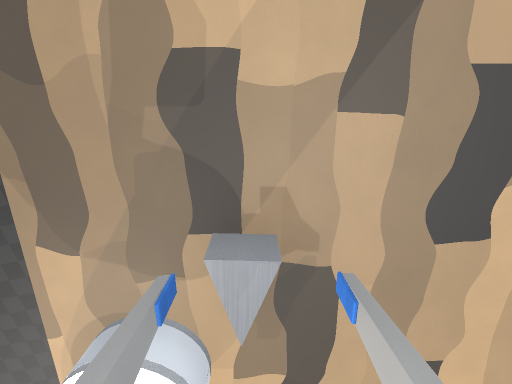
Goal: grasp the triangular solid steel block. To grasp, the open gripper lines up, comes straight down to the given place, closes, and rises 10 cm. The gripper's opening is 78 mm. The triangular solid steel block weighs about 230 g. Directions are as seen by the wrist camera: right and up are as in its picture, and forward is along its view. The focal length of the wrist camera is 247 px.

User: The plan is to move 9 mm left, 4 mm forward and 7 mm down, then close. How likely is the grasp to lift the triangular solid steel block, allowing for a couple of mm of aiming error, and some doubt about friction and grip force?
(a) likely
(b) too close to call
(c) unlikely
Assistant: b

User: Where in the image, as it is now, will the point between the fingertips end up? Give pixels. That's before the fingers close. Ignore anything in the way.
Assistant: (238, 292)

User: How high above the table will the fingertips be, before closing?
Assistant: 30 mm

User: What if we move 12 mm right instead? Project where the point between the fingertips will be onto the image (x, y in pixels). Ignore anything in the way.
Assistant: (280, 281)

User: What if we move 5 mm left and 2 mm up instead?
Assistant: (246, 278)

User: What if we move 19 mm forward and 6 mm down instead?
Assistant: (256, 280)

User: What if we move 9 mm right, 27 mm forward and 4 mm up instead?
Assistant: (271, 258)

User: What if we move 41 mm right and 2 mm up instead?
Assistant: (340, 277)

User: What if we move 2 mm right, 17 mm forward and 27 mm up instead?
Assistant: (259, 222)

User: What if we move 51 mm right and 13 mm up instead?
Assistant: (361, 255)
